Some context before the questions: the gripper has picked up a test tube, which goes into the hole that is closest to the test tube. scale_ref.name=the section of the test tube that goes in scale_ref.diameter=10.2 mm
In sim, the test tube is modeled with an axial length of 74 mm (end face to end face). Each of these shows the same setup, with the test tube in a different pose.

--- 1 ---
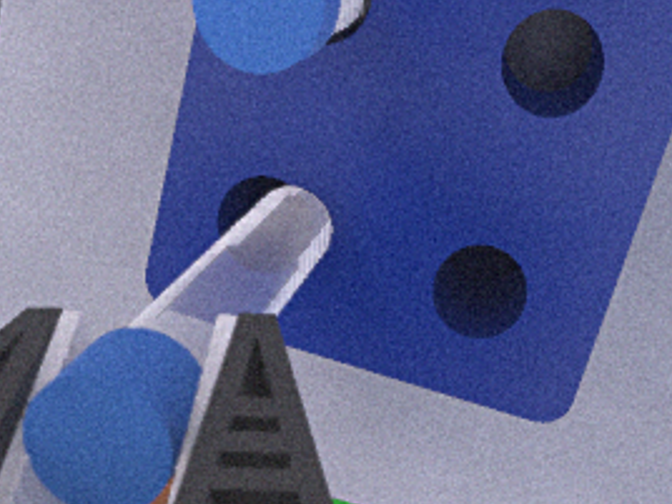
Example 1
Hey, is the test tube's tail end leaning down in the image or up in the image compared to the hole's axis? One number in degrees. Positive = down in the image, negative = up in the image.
3
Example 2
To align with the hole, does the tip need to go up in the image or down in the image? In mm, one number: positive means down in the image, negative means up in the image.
0
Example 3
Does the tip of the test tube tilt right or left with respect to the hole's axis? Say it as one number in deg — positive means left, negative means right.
-3
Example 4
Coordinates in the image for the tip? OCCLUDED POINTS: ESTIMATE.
(294, 225)

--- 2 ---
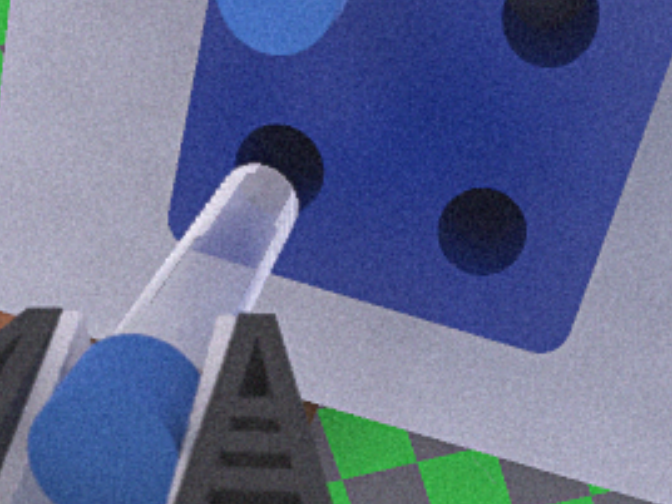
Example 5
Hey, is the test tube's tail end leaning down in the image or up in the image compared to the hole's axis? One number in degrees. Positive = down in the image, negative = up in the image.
0
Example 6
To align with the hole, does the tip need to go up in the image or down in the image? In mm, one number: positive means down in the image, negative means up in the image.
0
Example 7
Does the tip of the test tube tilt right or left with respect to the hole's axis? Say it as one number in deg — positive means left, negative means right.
1
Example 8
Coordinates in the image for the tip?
(259, 202)
